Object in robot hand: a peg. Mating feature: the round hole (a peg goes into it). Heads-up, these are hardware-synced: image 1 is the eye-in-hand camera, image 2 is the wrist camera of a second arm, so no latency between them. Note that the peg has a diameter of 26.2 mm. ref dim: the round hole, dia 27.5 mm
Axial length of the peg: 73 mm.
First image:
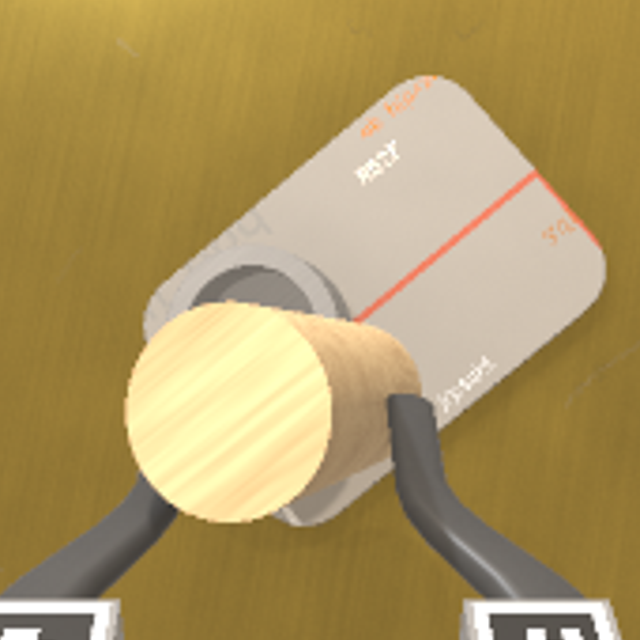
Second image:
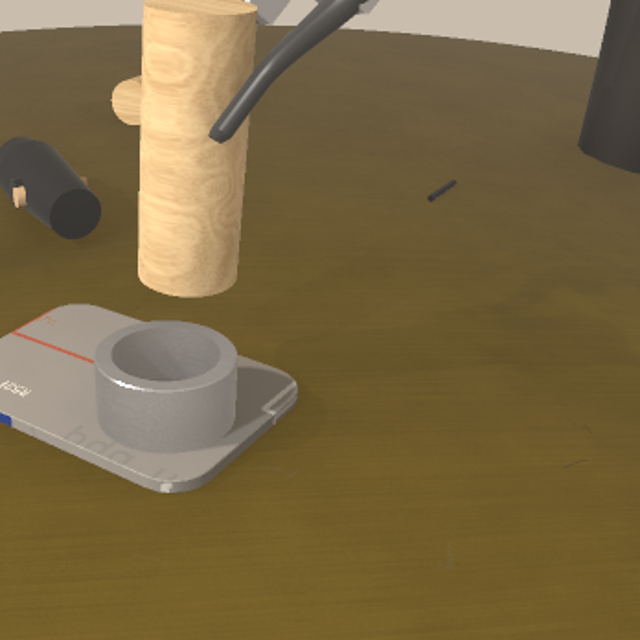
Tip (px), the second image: [187, 273]
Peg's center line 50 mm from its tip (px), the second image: [196, 94]

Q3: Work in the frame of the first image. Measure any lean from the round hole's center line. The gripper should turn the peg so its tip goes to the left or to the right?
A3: So the tip goes to the left.
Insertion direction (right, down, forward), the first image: [0.21, 0.15, 0.97]
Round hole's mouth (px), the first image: [249, 333]

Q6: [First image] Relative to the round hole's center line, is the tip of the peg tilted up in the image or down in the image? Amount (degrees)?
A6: Up, 1°
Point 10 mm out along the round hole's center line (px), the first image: [237, 331]
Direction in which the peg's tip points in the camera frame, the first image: [0.26, 0.13, 0.96]
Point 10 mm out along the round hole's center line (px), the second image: [165, 317]
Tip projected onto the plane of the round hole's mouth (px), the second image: [187, 309]
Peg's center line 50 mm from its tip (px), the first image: [277, 404]
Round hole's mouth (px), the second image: [165, 352]
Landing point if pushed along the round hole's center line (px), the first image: [360, 394]
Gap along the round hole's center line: 10.7 mm

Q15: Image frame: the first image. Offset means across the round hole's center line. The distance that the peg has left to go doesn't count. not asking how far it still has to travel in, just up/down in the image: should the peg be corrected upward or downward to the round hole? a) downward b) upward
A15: b

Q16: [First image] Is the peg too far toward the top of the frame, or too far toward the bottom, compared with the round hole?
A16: Too far toward the bottom

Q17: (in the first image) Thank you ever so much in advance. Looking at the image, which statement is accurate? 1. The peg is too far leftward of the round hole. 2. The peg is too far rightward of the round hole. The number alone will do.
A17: 2

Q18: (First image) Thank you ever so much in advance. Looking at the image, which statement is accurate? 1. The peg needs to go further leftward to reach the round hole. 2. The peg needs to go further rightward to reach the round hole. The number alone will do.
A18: 1
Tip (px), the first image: [351, 394]

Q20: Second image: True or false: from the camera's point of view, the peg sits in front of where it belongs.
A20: False

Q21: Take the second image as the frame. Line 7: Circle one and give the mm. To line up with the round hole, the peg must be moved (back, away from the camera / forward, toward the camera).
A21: Forward, toward the camera, 24.4 mm

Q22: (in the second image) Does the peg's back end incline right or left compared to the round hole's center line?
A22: Right

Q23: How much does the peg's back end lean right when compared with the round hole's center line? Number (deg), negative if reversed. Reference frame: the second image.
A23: +2
